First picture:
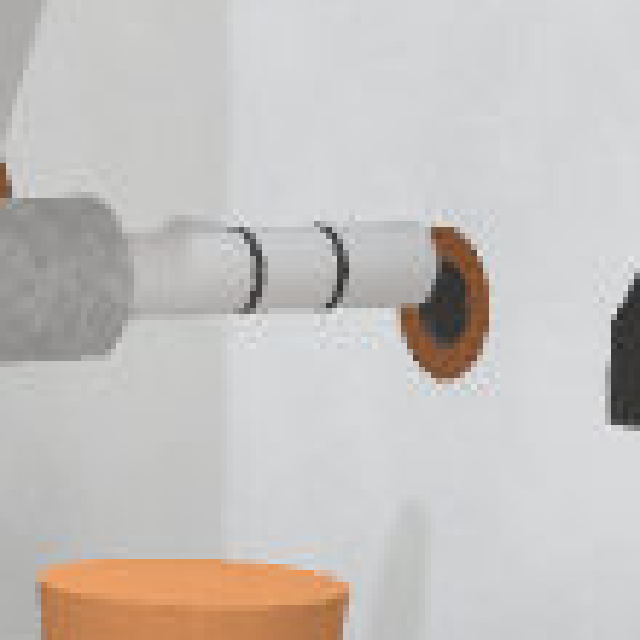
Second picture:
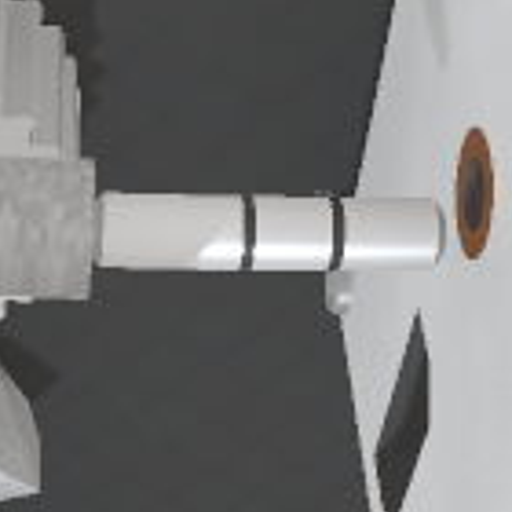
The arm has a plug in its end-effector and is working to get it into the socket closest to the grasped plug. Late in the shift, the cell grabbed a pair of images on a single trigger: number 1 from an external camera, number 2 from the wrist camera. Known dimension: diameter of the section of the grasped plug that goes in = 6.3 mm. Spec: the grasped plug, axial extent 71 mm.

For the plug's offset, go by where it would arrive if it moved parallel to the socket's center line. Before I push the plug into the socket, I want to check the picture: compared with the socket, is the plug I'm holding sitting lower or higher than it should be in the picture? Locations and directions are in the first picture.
higher

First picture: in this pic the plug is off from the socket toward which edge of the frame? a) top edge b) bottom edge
a

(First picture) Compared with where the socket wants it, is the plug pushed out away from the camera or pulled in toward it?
Pulled in
